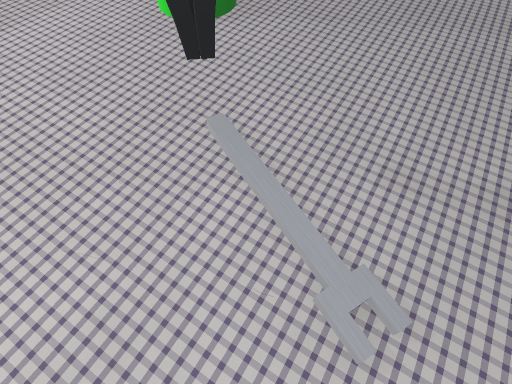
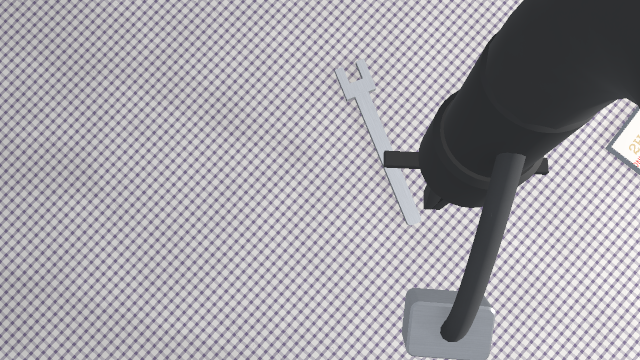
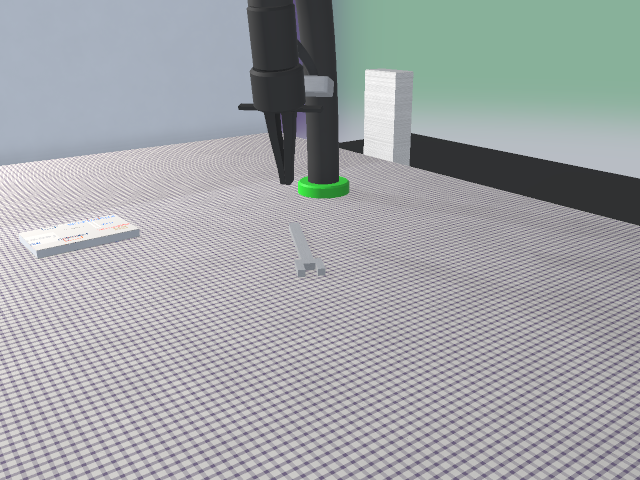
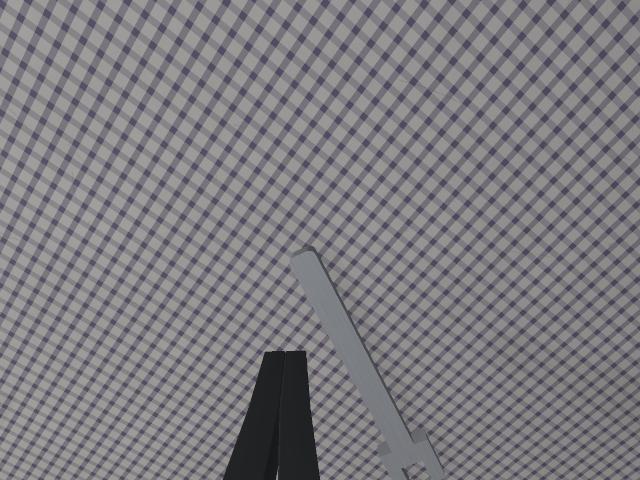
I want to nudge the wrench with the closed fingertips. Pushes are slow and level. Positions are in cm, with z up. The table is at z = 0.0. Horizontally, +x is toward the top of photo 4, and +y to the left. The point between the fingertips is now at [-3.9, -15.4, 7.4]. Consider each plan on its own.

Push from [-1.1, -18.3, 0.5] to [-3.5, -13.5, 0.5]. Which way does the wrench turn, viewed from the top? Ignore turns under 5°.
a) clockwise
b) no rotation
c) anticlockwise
c

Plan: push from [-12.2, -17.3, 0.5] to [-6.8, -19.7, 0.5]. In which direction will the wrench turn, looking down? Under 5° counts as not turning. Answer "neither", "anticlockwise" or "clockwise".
clockwise

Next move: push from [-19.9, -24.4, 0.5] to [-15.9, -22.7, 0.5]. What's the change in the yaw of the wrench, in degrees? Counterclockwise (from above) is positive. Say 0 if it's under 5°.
0

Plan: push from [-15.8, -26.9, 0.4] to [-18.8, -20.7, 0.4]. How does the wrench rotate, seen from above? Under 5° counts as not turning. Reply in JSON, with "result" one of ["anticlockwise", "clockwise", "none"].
{"result": "clockwise"}

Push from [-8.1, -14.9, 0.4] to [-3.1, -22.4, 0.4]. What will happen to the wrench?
It slides, and turns clockwise by about 35° (seen from above).

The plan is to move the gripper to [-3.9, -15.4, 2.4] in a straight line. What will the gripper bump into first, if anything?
Nothing

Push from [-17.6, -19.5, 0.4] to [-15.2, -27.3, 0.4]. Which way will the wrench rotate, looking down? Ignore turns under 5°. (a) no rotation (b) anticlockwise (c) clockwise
b

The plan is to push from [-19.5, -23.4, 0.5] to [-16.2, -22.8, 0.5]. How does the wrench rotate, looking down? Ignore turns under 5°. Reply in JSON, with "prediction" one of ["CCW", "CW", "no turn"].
{"prediction": "no turn"}

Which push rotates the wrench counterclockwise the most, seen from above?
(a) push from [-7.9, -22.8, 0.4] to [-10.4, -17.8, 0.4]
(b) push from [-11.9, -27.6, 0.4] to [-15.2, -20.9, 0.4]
(a)
